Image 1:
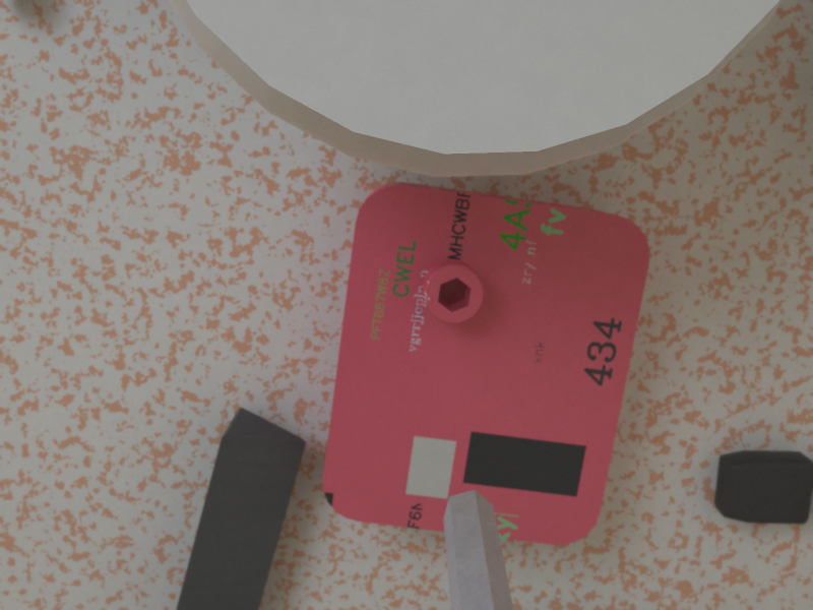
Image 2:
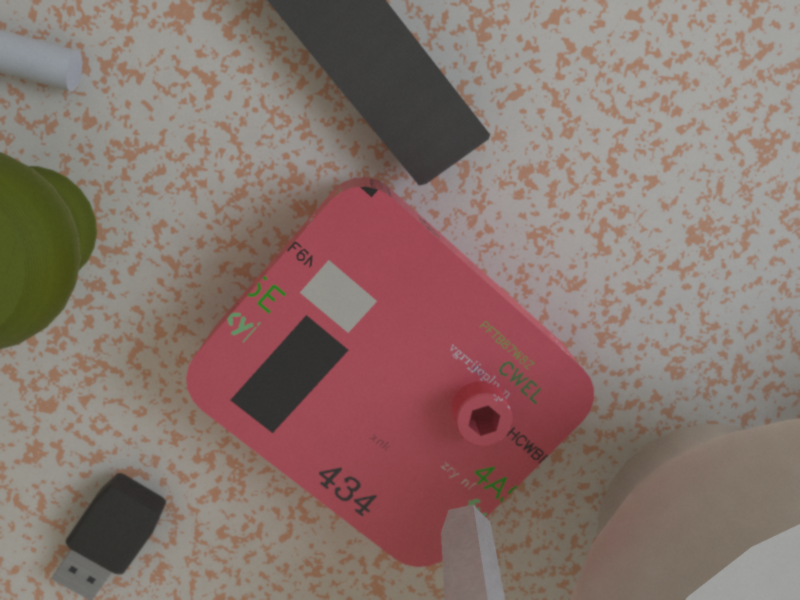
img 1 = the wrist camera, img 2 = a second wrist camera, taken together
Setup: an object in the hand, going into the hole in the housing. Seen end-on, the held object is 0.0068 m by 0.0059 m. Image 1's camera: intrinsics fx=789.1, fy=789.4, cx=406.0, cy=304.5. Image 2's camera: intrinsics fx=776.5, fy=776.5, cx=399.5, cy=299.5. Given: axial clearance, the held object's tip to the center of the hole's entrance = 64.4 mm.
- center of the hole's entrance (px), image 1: (454, 295)
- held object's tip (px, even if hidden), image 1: (467, 510)
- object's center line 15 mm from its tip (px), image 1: (477, 580)
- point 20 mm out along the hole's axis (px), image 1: (463, 314)
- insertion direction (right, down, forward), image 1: [-0.02, -0.19, 0.98]
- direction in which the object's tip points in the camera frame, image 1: [0.00, -0.28, 0.96]
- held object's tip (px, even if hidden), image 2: (465, 525)
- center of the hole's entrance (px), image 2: (484, 420)
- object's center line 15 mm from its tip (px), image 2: (472, 585)
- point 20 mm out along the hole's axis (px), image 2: (499, 461)
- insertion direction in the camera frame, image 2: [-0.05, -0.25, 0.97]
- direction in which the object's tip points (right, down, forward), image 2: [0.03, -0.17, 0.98]
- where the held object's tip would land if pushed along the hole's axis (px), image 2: (427, 367)
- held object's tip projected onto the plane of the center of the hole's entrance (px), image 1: (438, 376)
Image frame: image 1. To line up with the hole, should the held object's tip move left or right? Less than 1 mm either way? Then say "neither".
right
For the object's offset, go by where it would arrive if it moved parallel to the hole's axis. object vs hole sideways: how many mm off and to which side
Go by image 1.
3.3 mm, left
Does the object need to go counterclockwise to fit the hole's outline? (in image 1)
Yes
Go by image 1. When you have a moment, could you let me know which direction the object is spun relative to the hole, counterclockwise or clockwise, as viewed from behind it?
Clockwise
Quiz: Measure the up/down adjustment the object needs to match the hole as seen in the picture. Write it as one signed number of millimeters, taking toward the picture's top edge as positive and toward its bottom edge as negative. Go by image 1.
+17.5 mm
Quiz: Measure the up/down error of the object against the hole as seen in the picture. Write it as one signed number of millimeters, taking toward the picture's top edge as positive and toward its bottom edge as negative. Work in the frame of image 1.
-17.5 mm
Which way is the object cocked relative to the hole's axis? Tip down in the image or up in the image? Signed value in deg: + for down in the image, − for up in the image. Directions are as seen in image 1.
-6
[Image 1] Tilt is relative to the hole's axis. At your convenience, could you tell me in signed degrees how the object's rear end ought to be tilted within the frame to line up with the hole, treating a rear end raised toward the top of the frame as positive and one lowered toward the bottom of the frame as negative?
+6°
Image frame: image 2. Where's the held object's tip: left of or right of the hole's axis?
left
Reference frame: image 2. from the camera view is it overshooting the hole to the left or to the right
to the left
